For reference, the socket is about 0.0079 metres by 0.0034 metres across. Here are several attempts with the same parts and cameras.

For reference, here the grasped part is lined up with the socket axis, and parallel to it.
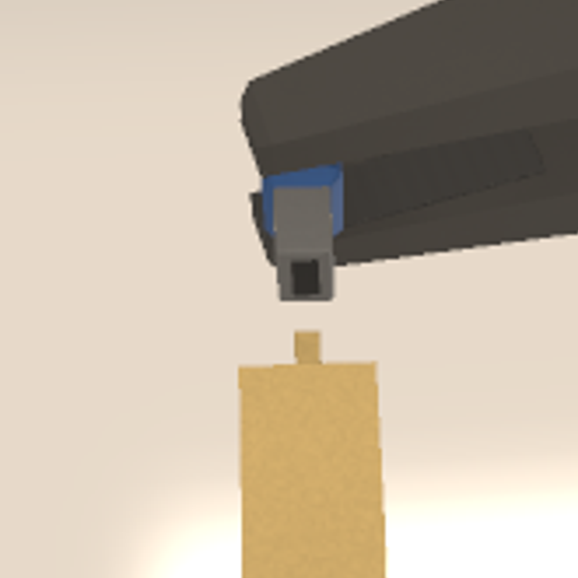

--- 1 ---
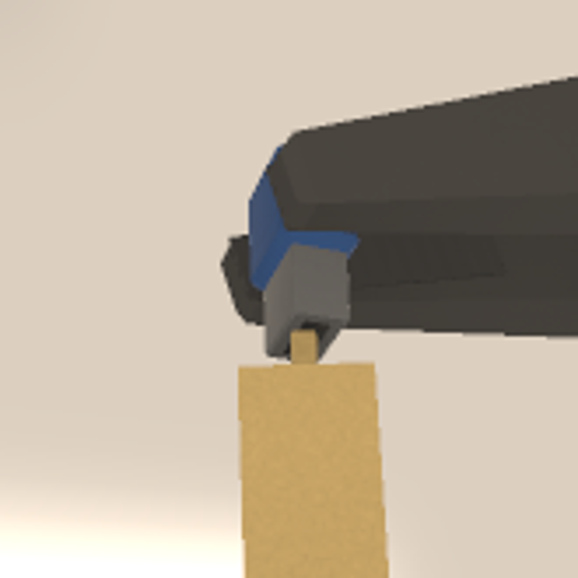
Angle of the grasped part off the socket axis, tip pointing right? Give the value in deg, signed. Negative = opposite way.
0
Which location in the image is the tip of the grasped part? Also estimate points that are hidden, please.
[303, 346]

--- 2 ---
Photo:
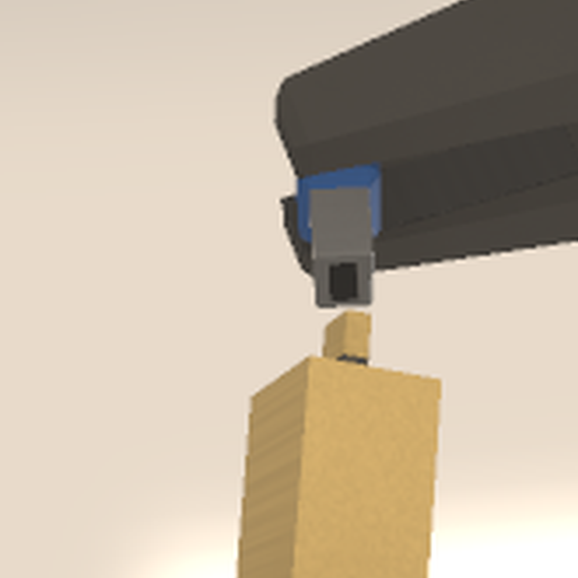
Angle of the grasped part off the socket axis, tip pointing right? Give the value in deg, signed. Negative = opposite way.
8
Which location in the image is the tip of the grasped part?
[347, 319]

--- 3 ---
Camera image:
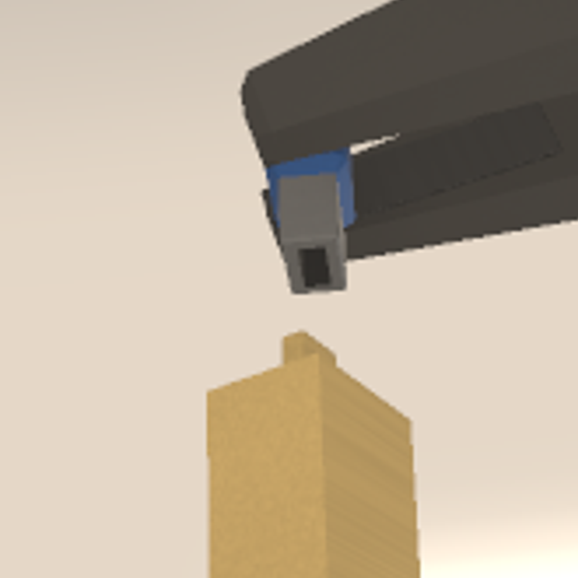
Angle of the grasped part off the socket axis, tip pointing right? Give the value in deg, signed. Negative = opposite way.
0
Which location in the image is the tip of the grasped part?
[309, 345]
